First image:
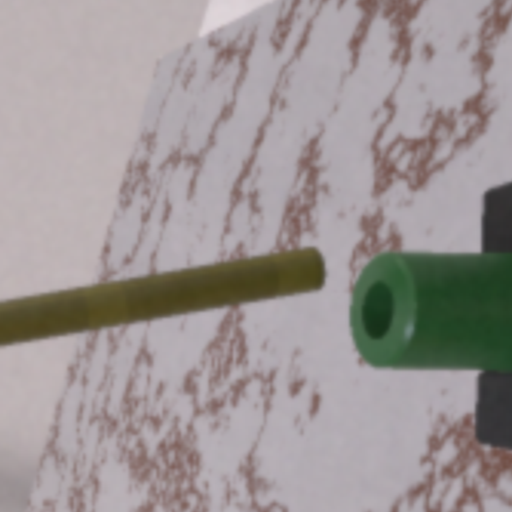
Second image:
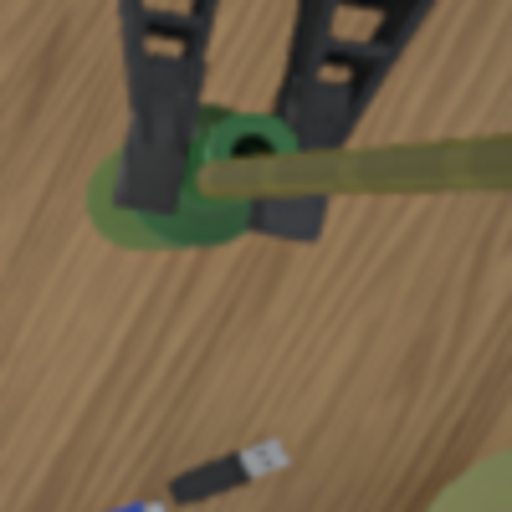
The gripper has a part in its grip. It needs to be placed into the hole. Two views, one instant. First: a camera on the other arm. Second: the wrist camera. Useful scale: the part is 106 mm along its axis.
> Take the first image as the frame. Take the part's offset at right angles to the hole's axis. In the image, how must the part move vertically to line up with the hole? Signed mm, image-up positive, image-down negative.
-3.9 mm

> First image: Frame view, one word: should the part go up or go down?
down

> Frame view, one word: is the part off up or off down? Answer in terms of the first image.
up

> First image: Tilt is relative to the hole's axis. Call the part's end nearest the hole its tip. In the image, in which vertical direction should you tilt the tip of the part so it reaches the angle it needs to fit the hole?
Down

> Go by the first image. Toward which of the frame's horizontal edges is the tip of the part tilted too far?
Toward the top edge

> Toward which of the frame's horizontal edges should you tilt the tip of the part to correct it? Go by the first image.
Toward the bottom edge

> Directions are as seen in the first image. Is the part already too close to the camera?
No

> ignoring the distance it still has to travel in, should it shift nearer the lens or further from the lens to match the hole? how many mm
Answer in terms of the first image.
nearer the lens, 4.6 mm

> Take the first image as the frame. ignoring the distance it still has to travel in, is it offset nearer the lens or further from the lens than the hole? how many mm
further from the lens, 4.6 mm
